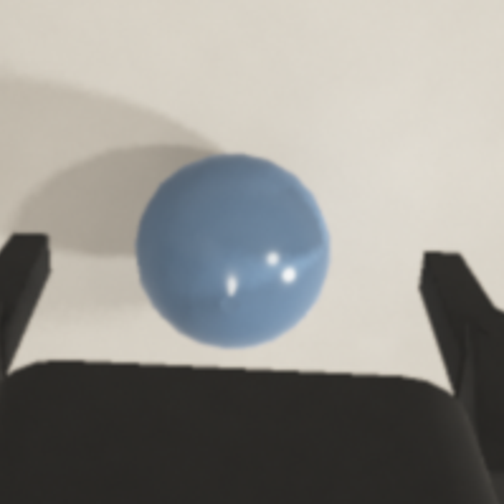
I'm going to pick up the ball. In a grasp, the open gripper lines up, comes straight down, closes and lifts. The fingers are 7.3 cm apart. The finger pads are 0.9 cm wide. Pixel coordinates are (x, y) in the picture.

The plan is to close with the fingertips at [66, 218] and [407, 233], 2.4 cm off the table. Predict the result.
It's held firmly, and lifts cleanly.
